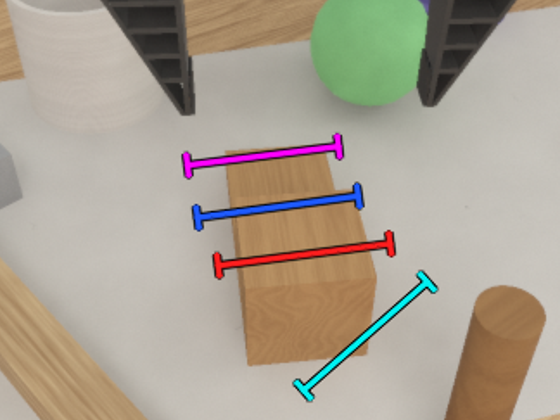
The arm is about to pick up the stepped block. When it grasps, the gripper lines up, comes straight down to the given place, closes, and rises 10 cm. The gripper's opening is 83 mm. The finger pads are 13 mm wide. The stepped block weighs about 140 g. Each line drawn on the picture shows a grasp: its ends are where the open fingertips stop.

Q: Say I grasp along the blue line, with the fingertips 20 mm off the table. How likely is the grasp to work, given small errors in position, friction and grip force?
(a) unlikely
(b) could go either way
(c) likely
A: a
